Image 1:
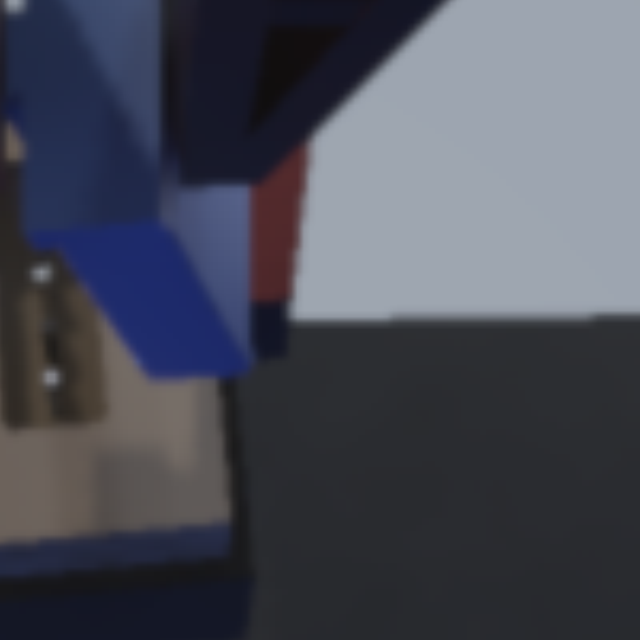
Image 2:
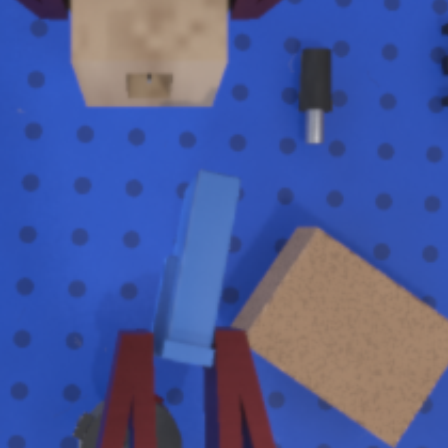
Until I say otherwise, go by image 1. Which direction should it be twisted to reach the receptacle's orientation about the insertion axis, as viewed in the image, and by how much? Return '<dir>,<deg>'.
counterclockwise,4

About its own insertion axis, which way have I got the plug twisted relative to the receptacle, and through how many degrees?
Clockwise, through 4 degrees.

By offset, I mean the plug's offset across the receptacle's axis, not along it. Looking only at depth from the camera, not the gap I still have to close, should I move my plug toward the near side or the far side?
Toward the far side.

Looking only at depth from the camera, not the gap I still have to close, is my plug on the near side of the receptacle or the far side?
It's on the near side.

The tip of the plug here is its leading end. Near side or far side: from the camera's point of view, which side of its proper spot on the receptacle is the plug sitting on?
Near side

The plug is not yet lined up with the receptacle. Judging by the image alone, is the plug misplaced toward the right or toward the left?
Toward the right

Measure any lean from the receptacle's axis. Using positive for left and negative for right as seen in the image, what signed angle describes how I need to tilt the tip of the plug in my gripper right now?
11°

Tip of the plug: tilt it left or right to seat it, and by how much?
Left by 11°

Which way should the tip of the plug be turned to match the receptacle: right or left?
Left

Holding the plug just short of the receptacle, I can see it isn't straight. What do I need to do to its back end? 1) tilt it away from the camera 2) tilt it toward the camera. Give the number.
2

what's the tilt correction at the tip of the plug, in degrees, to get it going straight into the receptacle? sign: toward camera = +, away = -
-5°

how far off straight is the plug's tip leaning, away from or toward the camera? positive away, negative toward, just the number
-5°
